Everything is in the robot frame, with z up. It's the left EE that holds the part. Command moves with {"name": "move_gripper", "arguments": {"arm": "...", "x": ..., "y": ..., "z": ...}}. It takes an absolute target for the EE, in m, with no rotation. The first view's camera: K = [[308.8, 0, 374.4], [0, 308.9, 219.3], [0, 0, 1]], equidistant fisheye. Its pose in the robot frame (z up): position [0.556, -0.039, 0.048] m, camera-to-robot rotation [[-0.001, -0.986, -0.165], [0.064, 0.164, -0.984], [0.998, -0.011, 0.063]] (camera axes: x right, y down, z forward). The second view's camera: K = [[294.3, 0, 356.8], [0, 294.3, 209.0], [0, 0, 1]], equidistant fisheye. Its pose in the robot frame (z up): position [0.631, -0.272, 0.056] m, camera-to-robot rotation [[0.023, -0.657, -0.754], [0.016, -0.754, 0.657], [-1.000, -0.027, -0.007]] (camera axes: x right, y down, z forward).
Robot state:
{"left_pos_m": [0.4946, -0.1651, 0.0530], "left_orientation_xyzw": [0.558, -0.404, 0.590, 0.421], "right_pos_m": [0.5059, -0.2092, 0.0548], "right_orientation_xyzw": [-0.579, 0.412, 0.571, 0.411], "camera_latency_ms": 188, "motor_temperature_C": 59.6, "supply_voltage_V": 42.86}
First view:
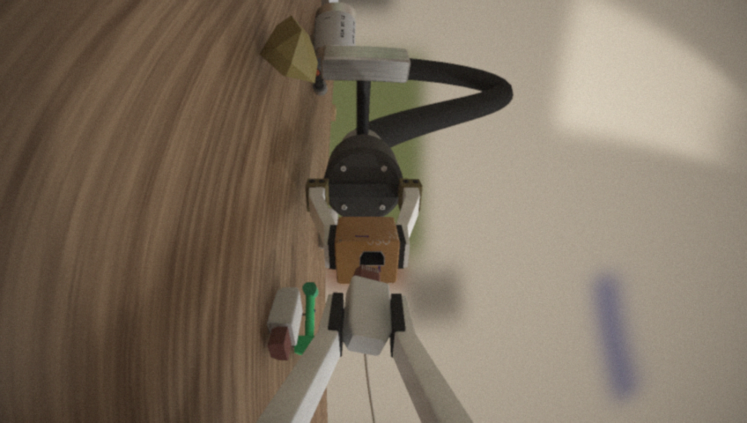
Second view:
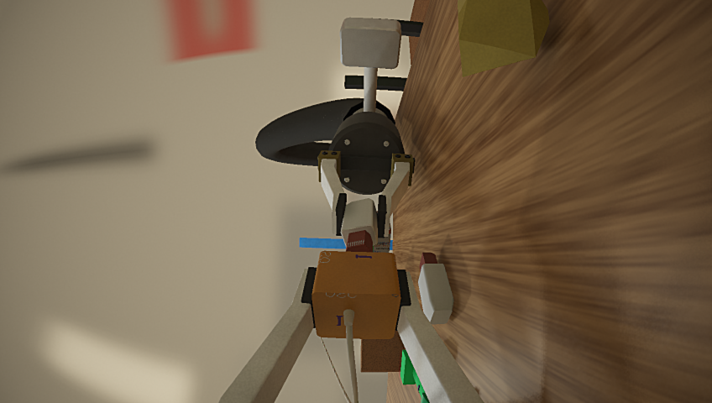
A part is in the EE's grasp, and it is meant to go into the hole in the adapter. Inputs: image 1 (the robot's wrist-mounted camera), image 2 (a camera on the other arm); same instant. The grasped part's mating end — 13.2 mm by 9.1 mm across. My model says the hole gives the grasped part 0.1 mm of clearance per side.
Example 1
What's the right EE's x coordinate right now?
0.5059 m
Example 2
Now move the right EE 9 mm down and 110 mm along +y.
{"name": "move_gripper", "arguments": {"arm": "right", "x": 0.5059, "y": -0.0992, "z": 0.0458}}
